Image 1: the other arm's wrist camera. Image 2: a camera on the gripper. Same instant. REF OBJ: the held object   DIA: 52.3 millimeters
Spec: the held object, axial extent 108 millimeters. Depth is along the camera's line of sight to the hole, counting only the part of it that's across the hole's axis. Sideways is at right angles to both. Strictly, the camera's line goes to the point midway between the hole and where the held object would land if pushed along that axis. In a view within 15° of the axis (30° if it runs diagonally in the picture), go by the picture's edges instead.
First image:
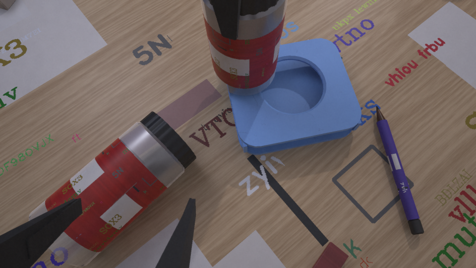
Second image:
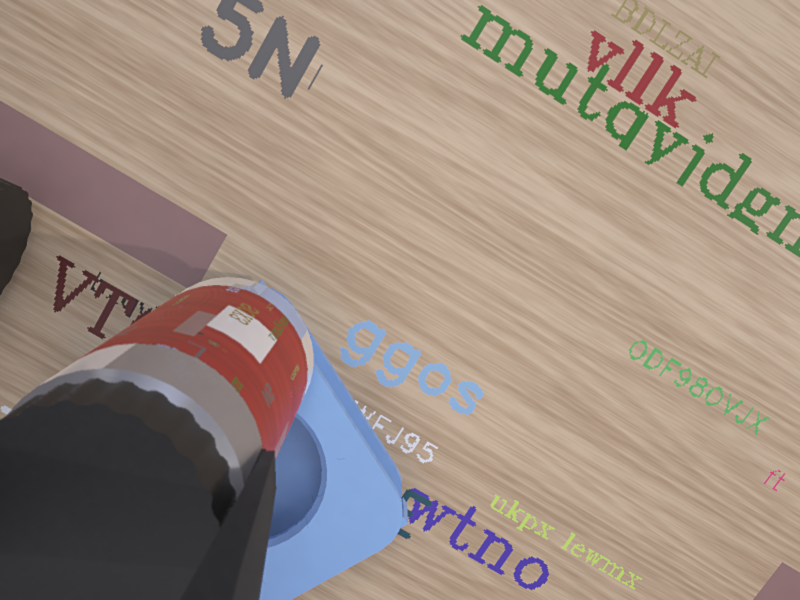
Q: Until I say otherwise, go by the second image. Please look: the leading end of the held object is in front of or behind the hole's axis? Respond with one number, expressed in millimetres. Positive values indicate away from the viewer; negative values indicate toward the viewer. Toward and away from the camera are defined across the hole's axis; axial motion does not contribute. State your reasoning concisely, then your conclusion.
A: The second image: leading end at (234, 355), hole at (242, 473)
The first image: leading end at (244, 69), hole at (291, 84)
Let g be the gap along the axis, d the offset away from the second image's camera, and s the offset to the right in the second image
s ≈ -22.1 mm
In the second image it looks -32.3 mm out along the axis: 0.45 g + 0.89 d + 0.08 s = -32.3
In the first image it looks 3.8 mm out along the axis: 0.53 g - 0.5 d + 0.69 s = 3.8
Solving: g = 2.4 mm, d = -35.5 mm
Final answer: -35.5

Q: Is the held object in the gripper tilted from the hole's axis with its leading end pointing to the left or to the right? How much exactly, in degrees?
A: 1° right

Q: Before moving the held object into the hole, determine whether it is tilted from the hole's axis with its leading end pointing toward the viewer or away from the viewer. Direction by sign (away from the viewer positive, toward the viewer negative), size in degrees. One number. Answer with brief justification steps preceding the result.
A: Leading end at (234, 355)
50 mm back along its center line: (185, 412)
If it were straight, that would be at (192, 407)
The difference has a component of 7.6 px away from the viewer
At about 3.65 px/mm, that's 7.6 / 3.65 = 2.1 mm
Its tail end leans asin(2.1 / 50) = 2° that way, so its leading end points toward the viewer
Final answer: -2

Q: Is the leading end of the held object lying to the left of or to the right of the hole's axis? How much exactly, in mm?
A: 22.1 mm left
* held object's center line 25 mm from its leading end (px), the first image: (244, 52)
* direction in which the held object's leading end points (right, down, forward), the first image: [0.01, 0.33, 0.94]
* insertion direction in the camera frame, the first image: [0.02, 0.37, 0.93]
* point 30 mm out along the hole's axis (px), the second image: (221, 516)
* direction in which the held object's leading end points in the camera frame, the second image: [0.04, -0.22, 0.97]
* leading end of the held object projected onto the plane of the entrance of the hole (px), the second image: (235, 353)
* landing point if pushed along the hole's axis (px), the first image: (244, 70)
